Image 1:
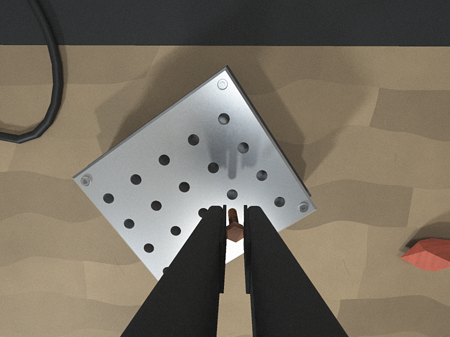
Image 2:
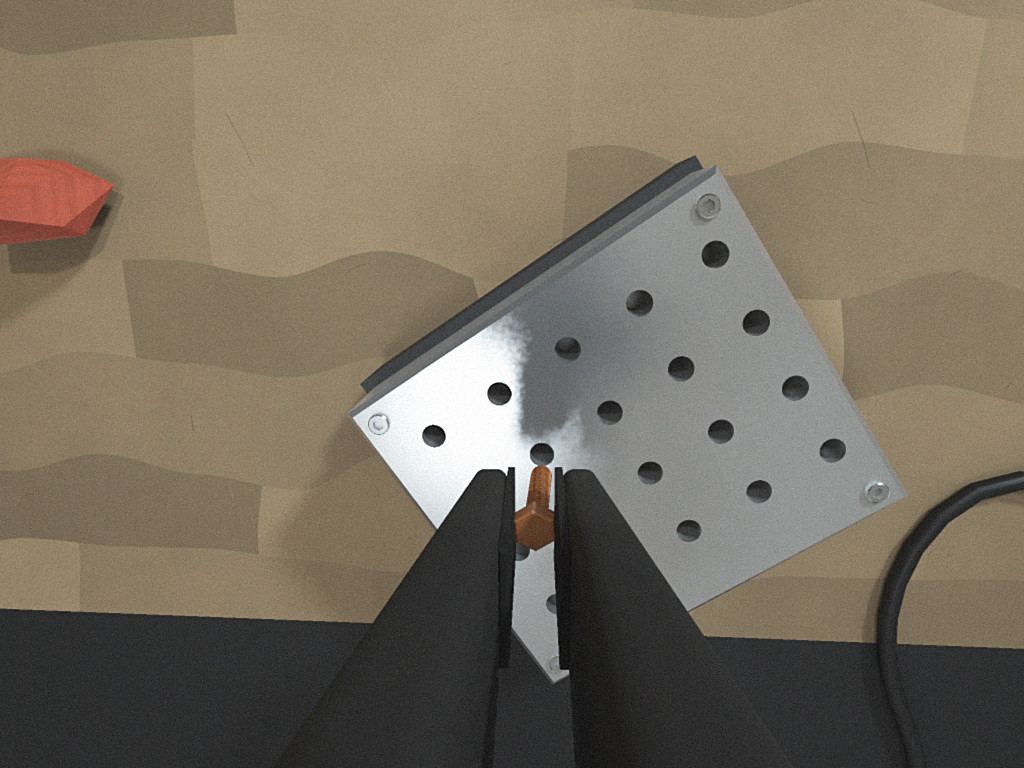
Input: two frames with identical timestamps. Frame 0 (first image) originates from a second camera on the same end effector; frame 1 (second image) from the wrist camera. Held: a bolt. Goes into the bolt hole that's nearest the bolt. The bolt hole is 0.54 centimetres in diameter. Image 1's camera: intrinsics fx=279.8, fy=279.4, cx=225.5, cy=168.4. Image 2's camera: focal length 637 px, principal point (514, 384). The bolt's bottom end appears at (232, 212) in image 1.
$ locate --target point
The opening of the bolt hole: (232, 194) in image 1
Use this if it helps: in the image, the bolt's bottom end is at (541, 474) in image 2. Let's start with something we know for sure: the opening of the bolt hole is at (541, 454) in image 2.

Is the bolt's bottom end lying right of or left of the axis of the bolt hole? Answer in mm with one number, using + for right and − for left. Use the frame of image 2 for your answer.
0.1
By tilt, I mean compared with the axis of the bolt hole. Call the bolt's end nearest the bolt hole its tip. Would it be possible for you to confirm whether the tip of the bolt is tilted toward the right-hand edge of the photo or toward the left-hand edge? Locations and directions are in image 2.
It is tilted toward the right-hand edge.
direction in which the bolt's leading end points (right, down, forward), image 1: [-0.03, -0.20, 0.98]
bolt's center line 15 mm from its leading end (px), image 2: (536, 511)
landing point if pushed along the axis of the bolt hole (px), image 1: (231, 199)
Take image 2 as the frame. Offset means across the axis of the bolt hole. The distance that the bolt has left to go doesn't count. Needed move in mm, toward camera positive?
-2.4 mm
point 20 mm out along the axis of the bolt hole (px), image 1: (232, 209)
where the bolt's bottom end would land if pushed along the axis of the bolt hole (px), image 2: (542, 443)
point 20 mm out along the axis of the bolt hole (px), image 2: (540, 493)
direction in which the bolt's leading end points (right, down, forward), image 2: [0.09, -0.27, 0.96]
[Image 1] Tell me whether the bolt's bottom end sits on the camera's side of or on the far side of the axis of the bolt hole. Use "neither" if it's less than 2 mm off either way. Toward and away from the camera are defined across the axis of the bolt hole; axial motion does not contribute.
far side
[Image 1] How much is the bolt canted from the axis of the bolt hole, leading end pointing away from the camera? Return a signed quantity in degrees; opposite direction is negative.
1
